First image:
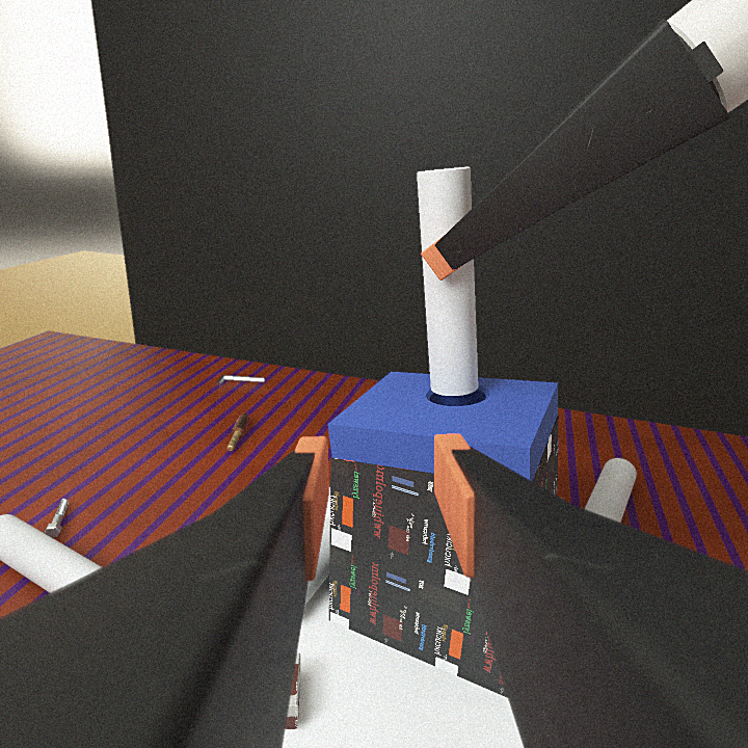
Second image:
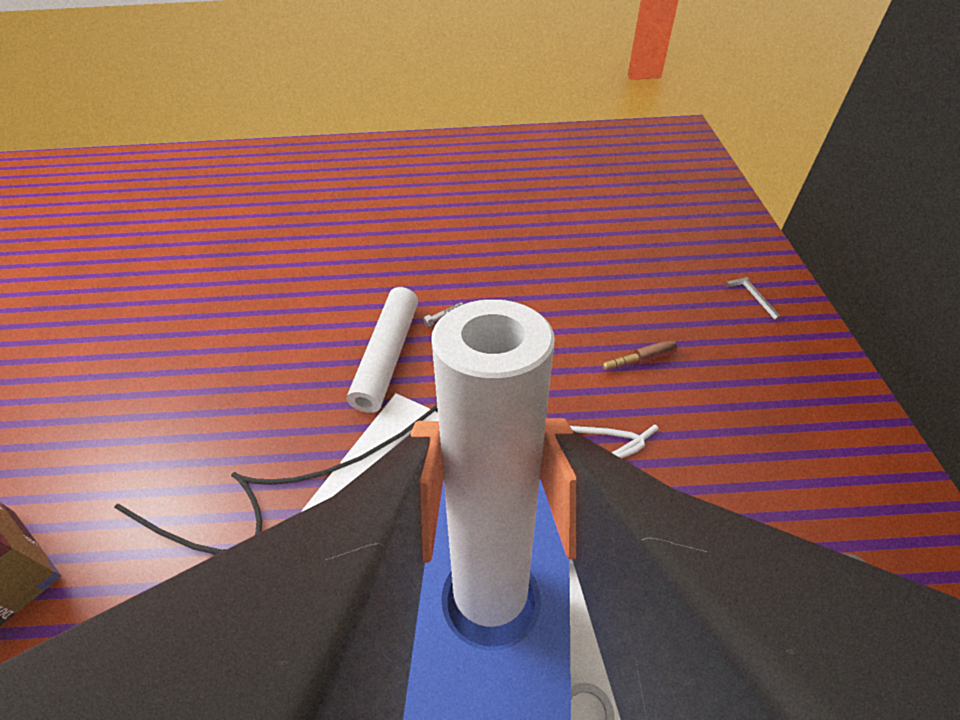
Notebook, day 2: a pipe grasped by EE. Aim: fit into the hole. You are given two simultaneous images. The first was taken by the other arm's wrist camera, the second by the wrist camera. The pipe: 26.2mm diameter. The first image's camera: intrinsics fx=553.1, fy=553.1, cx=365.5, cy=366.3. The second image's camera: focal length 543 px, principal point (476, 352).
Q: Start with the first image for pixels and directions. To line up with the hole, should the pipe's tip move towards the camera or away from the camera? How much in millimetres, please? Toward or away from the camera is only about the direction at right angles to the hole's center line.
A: 0 mm
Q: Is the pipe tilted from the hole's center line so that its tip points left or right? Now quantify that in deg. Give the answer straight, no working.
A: 0°
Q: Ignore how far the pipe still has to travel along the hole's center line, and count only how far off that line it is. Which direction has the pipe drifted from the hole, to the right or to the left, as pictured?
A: It has drifted to the left.
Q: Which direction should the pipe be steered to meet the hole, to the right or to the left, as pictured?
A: It should be steered to the right.
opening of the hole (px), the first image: (457, 393)
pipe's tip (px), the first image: (454, 387)
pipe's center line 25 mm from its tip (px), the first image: (452, 344)
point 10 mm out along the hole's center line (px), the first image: (456, 377)
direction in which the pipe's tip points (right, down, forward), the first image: [0.10, 0.94, 0.32]
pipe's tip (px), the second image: (490, 588)
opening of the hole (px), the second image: (491, 597)
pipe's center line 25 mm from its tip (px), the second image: (490, 551)
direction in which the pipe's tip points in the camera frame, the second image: [0.01, 0.76, 0.65]
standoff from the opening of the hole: 4 mm
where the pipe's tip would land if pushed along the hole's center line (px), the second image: (490, 593)
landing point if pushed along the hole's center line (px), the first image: (454, 393)
